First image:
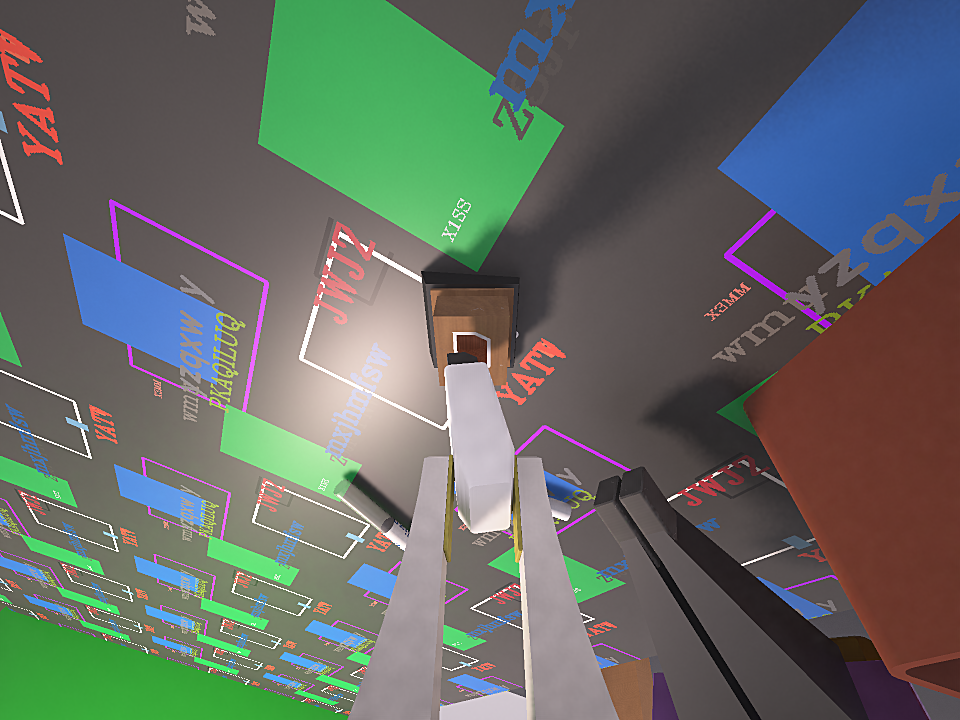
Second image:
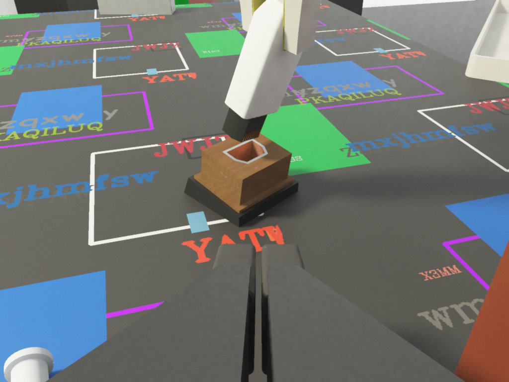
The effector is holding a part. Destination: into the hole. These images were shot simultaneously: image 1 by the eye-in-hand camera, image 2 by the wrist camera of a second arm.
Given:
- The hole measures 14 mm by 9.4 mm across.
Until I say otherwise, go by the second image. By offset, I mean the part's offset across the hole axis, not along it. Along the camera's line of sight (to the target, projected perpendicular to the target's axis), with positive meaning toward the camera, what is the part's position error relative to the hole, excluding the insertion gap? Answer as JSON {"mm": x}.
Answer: {"mm": -0.9}

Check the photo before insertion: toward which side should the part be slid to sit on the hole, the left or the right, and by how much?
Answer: The right, 3.0 mm

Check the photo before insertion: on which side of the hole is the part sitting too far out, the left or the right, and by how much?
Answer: The left, 3.0 mm

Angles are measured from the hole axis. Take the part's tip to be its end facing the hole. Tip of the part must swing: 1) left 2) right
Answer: 2

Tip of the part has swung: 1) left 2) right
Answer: 1

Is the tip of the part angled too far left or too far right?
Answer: Too far left
